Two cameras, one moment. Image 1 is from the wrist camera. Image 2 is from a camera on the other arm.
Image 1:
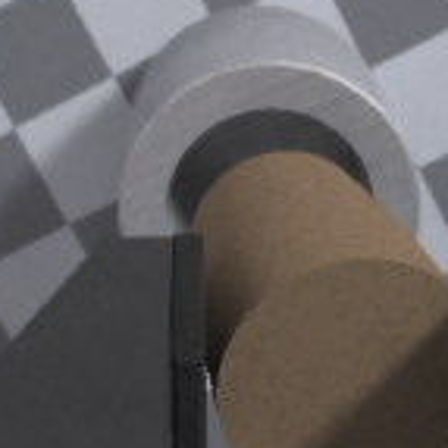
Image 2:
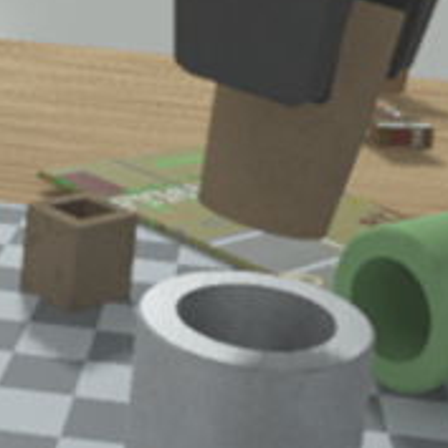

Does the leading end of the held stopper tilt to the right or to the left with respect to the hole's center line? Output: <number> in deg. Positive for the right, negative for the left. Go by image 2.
-9

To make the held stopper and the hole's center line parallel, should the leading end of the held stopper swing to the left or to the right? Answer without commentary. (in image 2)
Right

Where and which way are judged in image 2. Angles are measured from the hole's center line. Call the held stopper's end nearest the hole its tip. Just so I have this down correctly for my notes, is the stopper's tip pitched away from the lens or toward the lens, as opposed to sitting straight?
Toward

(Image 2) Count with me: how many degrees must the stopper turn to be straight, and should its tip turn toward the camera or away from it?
5 degrees, away from the camera.

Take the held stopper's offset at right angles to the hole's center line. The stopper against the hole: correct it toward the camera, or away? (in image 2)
toward the camera

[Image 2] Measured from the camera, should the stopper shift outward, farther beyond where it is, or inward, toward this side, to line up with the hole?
Inward

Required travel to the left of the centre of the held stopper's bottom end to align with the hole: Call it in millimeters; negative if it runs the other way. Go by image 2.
-1
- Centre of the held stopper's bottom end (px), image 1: [281, 238]
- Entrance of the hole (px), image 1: [269, 210]
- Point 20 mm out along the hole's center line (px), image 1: [279, 270]
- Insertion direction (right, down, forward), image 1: [0.02, -0.30, 0.96]
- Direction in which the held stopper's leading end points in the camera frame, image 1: [-0.13, -0.40, 0.91]
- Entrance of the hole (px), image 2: [256, 315]
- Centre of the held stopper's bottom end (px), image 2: [261, 215]
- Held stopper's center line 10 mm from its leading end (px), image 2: [282, 139]
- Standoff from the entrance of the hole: 13 mm
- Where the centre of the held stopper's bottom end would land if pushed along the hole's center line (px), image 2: [251, 311]
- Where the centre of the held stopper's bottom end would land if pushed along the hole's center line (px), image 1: [274, 202]
